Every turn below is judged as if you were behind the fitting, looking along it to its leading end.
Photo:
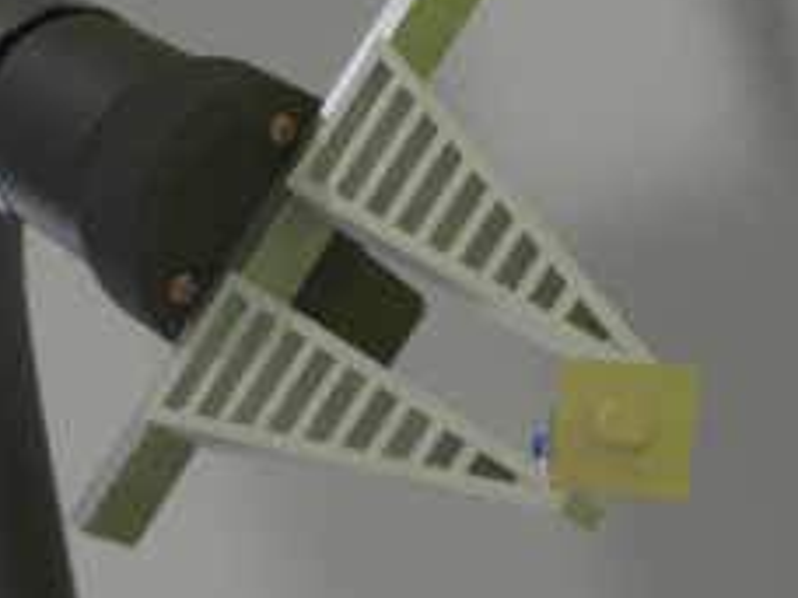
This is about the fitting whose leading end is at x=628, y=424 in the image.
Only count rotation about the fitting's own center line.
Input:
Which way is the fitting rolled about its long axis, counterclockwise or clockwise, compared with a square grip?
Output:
clockwise
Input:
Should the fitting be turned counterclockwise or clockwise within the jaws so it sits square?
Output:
counterclockwise
